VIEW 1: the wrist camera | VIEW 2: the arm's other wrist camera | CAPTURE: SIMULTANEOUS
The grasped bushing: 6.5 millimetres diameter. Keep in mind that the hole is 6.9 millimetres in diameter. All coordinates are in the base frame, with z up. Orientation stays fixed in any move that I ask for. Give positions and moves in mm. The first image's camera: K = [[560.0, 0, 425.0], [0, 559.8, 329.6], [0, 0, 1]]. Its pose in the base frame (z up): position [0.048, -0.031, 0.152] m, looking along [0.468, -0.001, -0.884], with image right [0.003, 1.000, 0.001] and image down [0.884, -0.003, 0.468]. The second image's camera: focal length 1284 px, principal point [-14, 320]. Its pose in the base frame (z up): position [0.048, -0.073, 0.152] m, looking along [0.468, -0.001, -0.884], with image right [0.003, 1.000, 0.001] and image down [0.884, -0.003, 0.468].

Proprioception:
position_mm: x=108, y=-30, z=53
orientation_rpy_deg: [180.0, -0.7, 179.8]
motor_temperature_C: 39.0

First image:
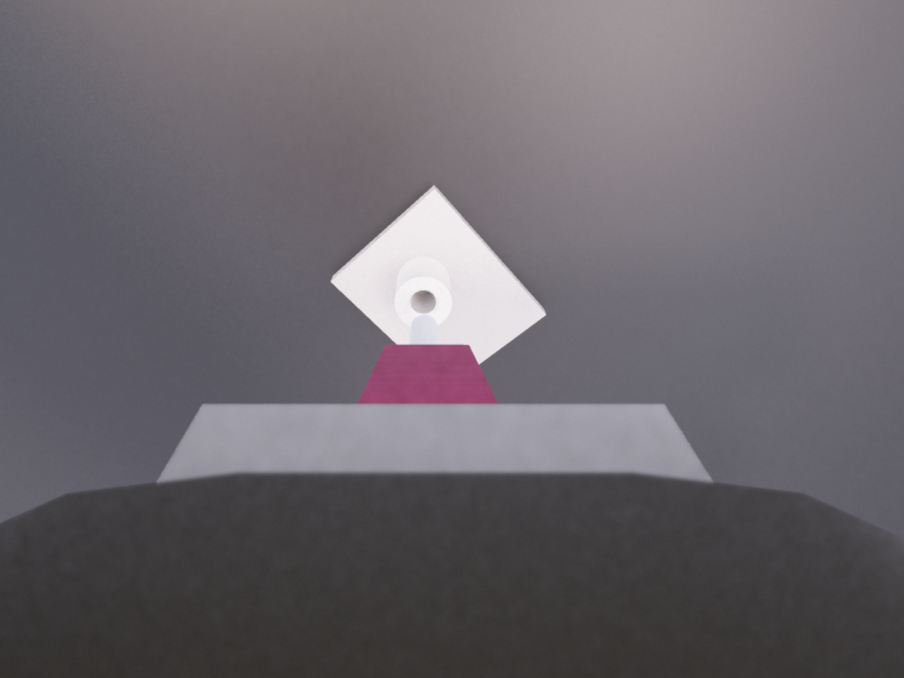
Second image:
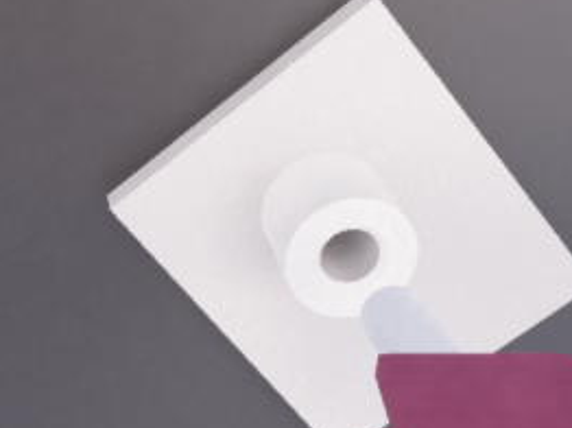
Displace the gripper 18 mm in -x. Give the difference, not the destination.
x=-18, y=0, z=0
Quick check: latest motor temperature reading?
39.0 C
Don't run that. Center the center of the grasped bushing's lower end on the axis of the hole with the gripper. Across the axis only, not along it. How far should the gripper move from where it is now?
x=1, y=0, z=0
